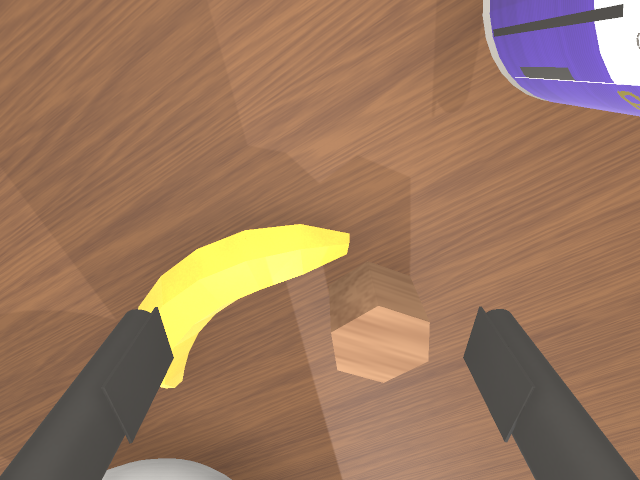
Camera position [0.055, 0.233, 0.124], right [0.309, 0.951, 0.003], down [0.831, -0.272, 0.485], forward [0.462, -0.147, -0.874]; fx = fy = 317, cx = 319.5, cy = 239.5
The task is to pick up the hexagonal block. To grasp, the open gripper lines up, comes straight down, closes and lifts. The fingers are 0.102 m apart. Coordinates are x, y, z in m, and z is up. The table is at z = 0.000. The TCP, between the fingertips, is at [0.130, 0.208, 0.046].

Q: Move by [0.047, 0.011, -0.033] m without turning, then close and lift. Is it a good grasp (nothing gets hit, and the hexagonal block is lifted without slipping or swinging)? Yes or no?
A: Yes

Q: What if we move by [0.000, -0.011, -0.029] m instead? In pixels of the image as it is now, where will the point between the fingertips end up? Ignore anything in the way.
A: [294, 287]

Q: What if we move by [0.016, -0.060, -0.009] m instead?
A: [190, 377]

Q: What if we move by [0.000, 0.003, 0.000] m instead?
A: [327, 331]

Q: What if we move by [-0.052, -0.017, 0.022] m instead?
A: [161, 256]

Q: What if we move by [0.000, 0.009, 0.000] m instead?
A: [345, 326]
